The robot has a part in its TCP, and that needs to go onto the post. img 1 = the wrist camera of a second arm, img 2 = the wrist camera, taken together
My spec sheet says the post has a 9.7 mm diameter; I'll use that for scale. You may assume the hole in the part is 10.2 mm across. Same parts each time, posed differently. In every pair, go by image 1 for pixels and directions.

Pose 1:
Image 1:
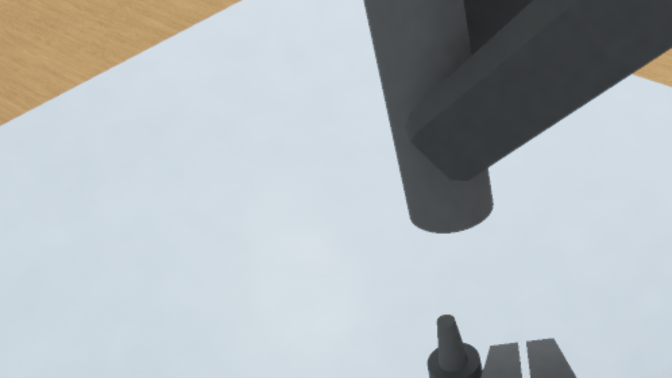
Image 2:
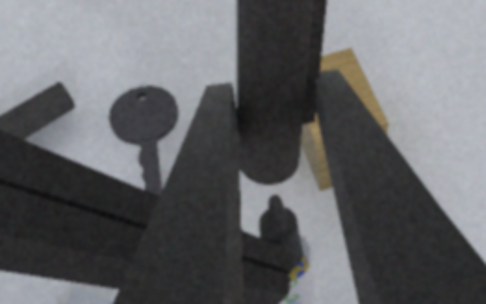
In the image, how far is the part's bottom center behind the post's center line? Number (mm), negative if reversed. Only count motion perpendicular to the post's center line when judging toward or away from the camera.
0.4
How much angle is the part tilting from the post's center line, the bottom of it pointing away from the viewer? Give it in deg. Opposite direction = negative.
-6
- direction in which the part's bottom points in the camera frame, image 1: [0.10, 0.79, 0.61]

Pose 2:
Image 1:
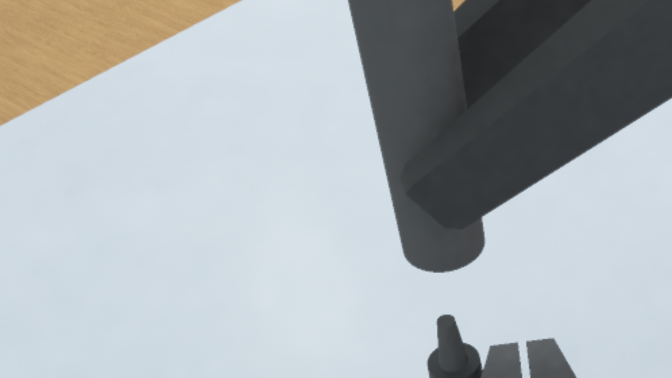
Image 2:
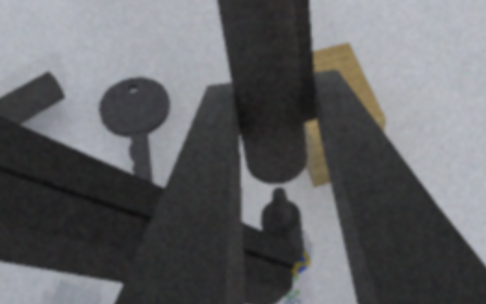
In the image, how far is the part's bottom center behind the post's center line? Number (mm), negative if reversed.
0.2
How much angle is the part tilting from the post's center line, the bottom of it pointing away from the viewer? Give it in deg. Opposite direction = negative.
2
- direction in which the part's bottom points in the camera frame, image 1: [0.06, 0.71, 0.71]

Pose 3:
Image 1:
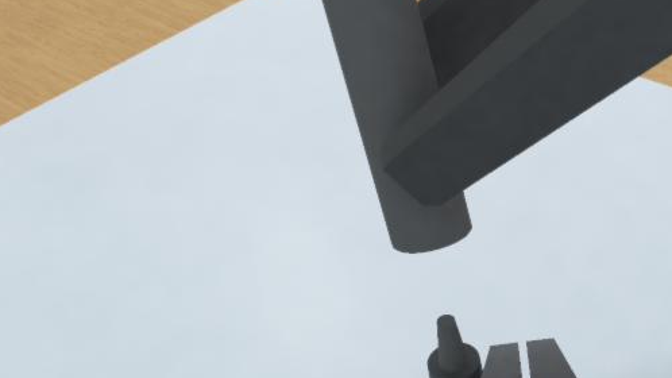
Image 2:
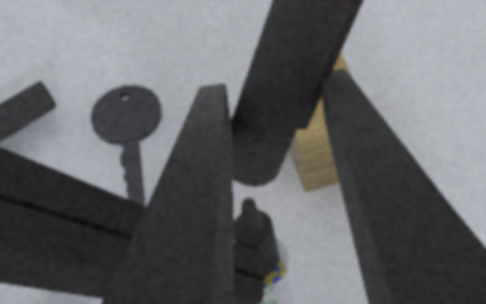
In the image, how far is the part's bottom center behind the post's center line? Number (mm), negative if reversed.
1.8
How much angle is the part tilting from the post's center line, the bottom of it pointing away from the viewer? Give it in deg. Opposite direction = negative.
-19
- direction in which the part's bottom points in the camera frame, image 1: [0.20, 0.89, 0.42]

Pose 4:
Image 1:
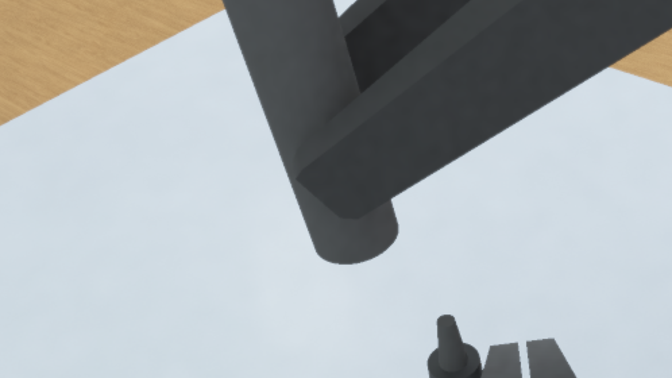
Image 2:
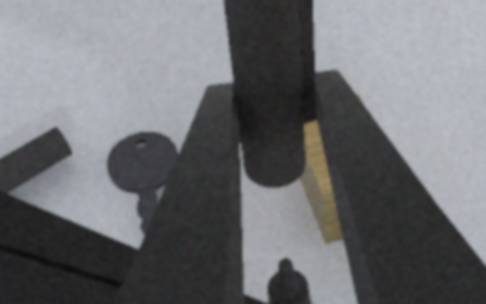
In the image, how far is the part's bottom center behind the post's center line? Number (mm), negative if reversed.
-0.4
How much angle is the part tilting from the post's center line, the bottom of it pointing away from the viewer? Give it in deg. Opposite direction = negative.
-1
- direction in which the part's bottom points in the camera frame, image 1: [0.12, 0.72, 0.68]

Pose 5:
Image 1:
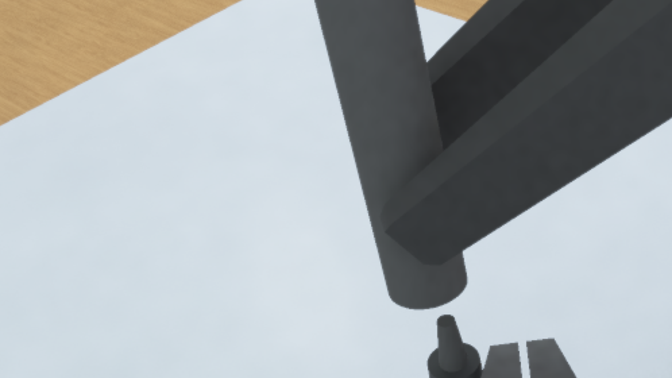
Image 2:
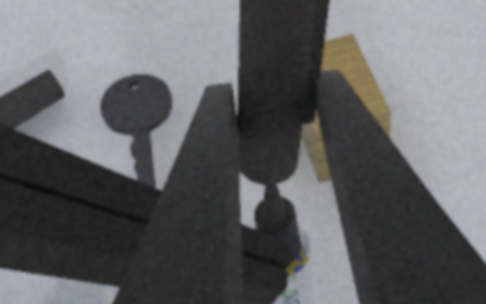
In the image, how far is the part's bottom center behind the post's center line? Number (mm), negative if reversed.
-0.1
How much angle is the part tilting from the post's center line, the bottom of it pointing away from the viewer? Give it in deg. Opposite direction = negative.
-7
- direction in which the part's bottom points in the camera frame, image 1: [0.11, 0.80, 0.59]

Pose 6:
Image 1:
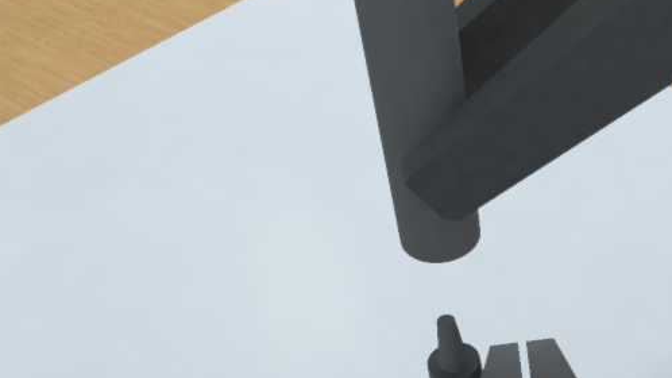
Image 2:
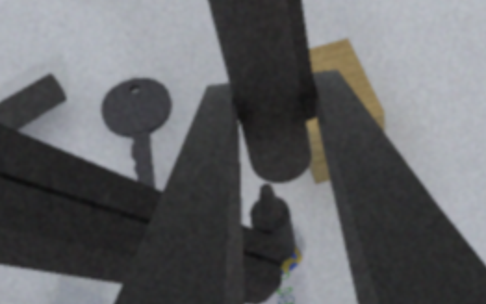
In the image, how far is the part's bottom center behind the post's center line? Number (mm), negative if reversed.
4.0
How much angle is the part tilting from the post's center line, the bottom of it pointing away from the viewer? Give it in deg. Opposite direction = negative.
3
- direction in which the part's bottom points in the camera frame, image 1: [0.04, 0.70, 0.71]
